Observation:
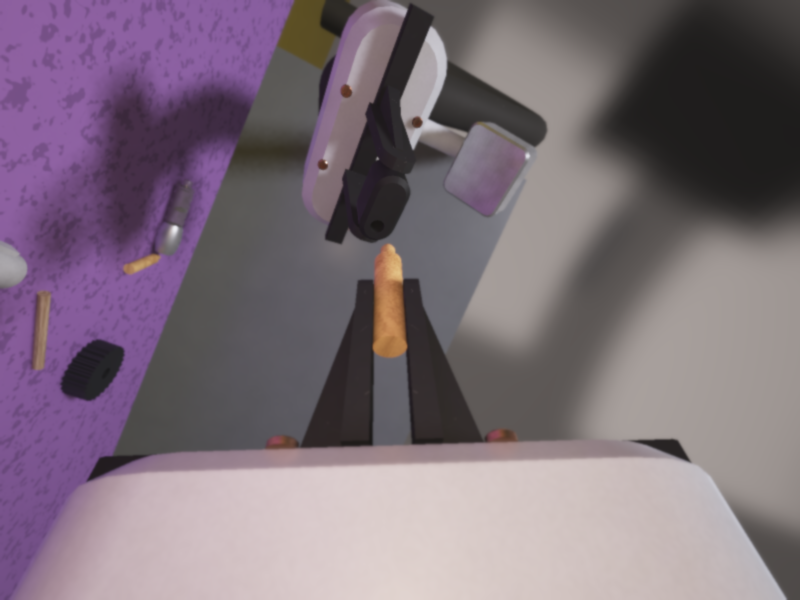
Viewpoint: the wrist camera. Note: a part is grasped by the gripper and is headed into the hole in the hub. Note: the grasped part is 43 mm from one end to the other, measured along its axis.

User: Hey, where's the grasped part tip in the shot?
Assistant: (387, 247)
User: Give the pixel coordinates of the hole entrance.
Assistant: (377, 226)
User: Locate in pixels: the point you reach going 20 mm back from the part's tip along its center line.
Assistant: (388, 286)
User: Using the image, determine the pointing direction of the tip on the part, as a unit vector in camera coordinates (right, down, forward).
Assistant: [-0.03, -0.69, 0.73]
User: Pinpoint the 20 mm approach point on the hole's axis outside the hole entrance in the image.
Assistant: (383, 260)
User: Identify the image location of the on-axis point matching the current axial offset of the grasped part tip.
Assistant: (380, 243)
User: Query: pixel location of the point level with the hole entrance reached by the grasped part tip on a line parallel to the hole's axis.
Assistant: (383, 230)
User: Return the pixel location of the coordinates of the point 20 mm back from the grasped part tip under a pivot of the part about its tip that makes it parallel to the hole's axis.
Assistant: (395, 286)
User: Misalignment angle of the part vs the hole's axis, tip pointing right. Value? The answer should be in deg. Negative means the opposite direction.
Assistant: 6
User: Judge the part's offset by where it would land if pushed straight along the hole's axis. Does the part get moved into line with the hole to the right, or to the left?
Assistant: left
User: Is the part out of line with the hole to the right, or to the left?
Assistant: right
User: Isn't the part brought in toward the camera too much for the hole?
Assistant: No
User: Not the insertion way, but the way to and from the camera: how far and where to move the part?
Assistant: 2 mm closer to the camera
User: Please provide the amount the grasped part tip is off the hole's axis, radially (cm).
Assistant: 0.3
